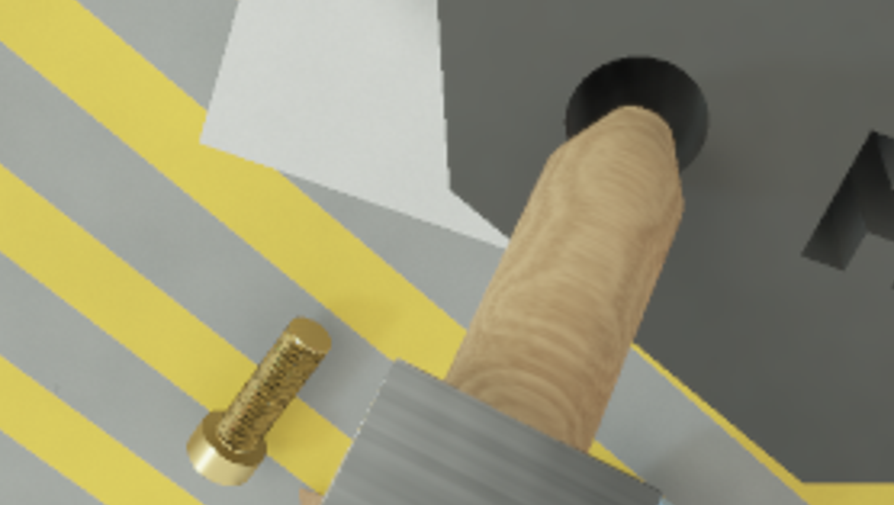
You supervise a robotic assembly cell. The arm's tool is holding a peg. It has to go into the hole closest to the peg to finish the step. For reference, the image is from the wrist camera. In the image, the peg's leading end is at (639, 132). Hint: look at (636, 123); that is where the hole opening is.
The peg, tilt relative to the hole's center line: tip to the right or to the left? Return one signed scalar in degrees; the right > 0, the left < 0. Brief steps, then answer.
Tip at (639, 132)
30 mm back along its center line: (545, 348)
If it were straight, that would be at (646, 279)
The difference has a component of 106.8 px to the left
At about 10.82 px/mm, that's 106.8 / 10.82 = 9.9 mm
Its tail end leans asin(9.9 / 30) = 19° that way, so its tip points to the right
So: 19

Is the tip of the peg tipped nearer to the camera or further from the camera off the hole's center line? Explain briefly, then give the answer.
Tip at (639, 132)
30 mm back along its center line: (545, 348)
If it were straight, that would be at (646, 279)
The difference has a component of 82.8 px further from the camera
At about 9.07 px/mm, that's 82.8 / 9.07 = 9.1 mm
Its tail end leans asin(9.1 / 30) = 18° that way, so its tip points nearer to the camera
So: nearer
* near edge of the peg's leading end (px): (634, 106)
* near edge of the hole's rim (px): (633, 56)
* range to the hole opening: 16.4 cm
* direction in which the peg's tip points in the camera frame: [0.36, -0.76, 0.54]
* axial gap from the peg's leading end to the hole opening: 2.2 mm
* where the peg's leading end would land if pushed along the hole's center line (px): (638, 123)
